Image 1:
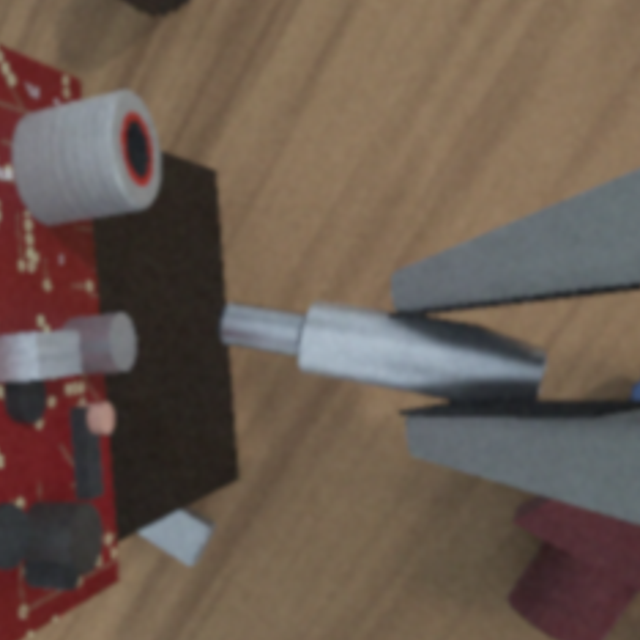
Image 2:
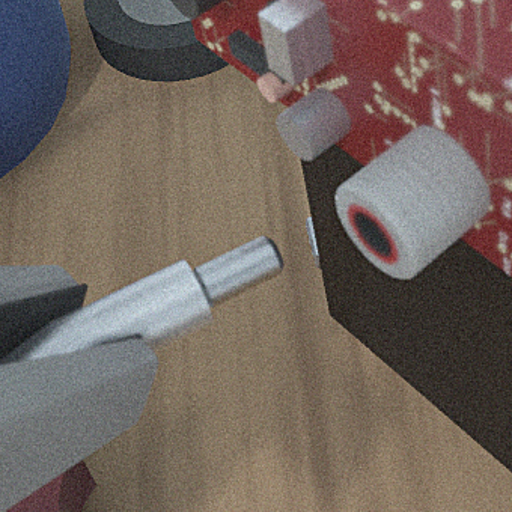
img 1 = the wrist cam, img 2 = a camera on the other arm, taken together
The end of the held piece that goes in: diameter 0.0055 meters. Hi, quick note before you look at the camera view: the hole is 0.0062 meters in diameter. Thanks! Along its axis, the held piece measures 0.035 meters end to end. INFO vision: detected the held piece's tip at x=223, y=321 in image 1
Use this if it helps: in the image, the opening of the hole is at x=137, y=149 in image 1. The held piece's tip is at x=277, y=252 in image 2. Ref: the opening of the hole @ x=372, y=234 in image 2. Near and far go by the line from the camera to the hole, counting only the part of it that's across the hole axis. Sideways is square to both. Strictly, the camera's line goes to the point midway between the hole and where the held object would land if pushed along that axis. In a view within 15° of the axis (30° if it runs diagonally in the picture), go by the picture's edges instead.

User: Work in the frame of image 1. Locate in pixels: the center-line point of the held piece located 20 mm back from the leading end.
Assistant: x=390, y=350

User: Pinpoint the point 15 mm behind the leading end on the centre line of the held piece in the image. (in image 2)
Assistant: x=168, y=305

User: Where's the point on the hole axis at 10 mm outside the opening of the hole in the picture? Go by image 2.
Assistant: x=303, y=290

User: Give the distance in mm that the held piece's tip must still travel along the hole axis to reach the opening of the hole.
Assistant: 1 mm

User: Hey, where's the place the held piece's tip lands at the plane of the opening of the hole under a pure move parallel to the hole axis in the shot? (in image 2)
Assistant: x=283, y=246

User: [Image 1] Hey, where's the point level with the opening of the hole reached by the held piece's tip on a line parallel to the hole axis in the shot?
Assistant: x=215, y=322

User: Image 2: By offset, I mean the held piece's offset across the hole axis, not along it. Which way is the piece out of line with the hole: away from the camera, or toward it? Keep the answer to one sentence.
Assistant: It is out of line away from the camera.

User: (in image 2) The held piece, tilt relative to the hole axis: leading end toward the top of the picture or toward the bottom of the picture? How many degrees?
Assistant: 12° down

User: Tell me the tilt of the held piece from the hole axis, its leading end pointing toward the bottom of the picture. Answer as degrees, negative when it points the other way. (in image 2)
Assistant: 12

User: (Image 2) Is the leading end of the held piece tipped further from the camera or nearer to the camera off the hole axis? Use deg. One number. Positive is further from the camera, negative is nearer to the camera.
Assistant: -7

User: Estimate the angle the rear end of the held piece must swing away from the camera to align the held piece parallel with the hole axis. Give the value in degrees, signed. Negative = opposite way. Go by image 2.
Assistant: -7

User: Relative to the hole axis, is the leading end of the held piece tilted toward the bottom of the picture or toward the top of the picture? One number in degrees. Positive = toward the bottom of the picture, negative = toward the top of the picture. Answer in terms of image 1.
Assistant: -14

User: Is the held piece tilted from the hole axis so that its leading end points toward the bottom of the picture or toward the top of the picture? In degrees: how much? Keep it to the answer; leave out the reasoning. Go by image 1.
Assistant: 14° up

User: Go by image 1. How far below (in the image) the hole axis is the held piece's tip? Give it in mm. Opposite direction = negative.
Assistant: 21
